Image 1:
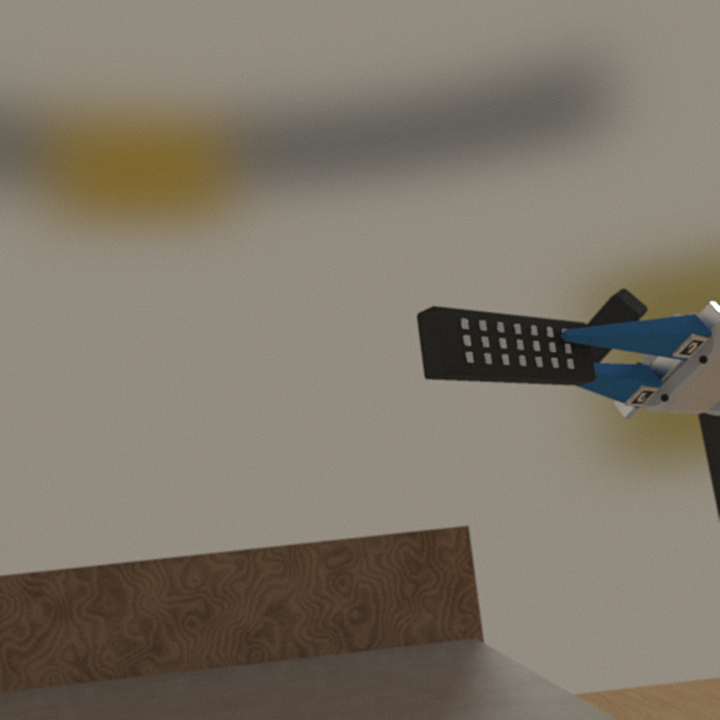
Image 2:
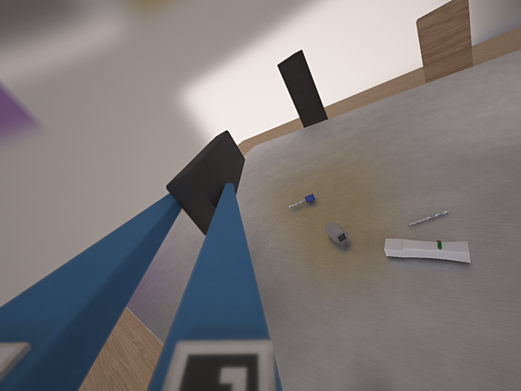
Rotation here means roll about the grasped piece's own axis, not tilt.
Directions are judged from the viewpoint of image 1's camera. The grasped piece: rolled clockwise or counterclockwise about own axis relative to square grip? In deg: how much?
Clockwise, 29.5°
